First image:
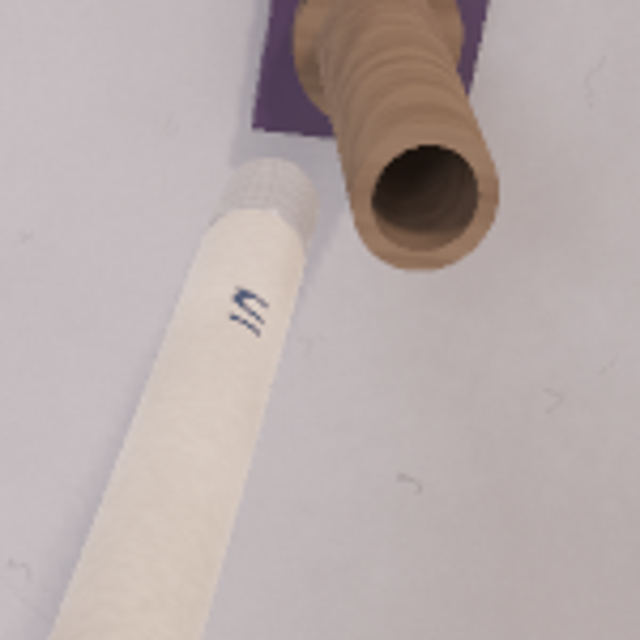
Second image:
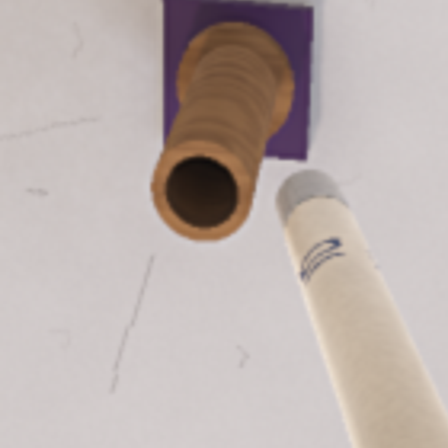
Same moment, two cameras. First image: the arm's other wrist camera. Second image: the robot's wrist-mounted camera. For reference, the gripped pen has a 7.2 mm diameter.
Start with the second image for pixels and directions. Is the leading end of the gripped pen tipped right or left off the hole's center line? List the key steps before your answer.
Leading end at (309, 202)
50 mm back along its center line: (375, 368)
If it were straight, that would be at (284, 392)
The difference has a component of 82.4 px right
At about 12.81 px/mm, that's 82.4 / 12.81 = 6.4 mm
Its rear end leans asin(6.4 / 50) = 7° that way, so its leading end points left
=> Left

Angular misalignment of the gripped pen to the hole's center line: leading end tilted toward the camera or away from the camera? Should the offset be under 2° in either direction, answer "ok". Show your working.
Leading end at (309, 202)
50 mm back along its center line: (375, 368)
If it were straight, that would be at (284, 392)
The difference has a component of 43.5 px toward the camera
At about 11.91 px/mm, that's 43.5 / 11.91 = 3.7 mm
Its rear end leans asin(3.7 / 50) = 4° that way, so its leading end points away from the camera
=> Away
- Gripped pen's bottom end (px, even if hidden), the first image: (269, 204)
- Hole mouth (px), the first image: (425, 199)
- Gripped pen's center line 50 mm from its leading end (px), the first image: (170, 504)
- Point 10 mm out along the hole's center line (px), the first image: (438, 242)
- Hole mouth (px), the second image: (202, 192)
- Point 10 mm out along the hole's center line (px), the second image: (192, 221)
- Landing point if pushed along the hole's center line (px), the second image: (310, 193)
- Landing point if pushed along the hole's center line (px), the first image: (268, 191)

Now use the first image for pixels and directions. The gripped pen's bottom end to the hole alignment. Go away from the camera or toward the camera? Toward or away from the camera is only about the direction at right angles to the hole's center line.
Away

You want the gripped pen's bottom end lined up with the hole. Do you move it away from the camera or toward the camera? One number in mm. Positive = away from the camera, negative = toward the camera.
+3.6
